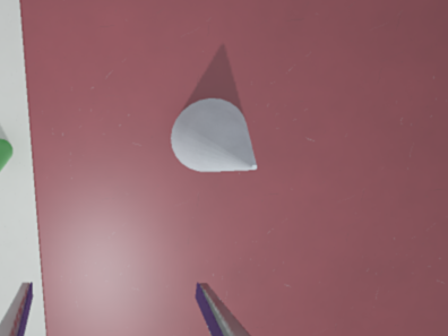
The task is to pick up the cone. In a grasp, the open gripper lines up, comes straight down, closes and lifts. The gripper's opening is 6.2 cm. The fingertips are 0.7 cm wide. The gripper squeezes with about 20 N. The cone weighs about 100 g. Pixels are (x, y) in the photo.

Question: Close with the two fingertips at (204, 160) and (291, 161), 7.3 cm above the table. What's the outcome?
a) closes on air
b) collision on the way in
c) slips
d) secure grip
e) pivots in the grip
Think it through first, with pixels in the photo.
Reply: Way in: clear.
The fingers overlap it by 1.2 cm from their tips.
Width at the pads: 1.2 cm
Once gripped, the pads press on it about 20° from head-on.
Weight: about 100 g
Center of mass: (218, 142), 0.1 cm horizontally from the middle of where it's gripped
The pads can hold that.
Answer: d
